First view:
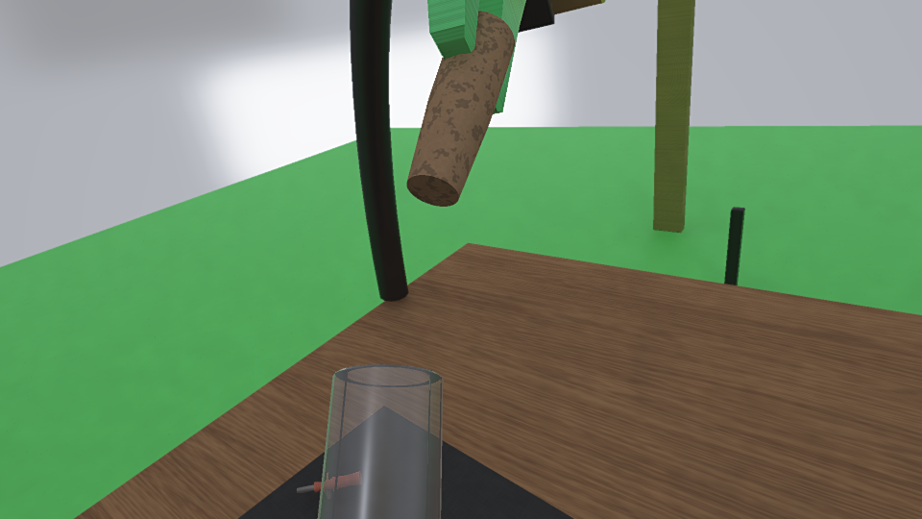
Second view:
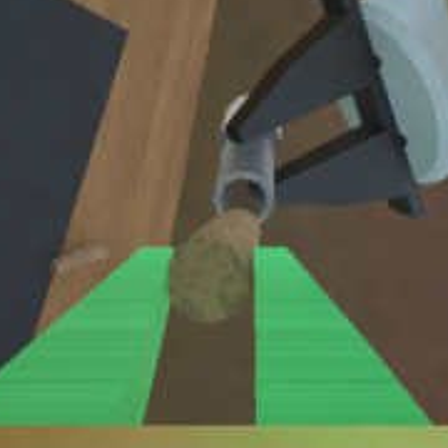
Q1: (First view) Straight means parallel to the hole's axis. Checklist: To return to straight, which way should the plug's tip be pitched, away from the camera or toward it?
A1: The tip should be pitched 2.1° toward the camera.
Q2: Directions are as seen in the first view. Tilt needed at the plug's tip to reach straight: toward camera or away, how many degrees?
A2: Toward, 2.1°
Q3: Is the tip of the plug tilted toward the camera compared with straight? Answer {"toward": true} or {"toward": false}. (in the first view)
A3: {"toward": false}
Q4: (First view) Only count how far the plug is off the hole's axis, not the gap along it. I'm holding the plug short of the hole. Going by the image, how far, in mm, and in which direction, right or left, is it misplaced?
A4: 6.9 mm, right
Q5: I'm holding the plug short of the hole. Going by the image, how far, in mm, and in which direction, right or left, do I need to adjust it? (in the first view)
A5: 6.9 mm, left
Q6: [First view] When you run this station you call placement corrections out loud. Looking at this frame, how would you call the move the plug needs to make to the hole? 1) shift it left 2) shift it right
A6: 1
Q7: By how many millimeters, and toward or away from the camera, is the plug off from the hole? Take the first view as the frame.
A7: 3.6 mm toward the camera.
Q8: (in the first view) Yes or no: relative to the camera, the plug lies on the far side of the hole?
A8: No
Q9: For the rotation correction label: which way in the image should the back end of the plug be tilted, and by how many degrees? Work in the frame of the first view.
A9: Left, 14.4°
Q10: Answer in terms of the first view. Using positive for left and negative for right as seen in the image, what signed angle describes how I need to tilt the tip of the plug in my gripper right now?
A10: -14.4°
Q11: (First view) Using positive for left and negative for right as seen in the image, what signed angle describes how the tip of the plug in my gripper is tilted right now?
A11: 14.4°
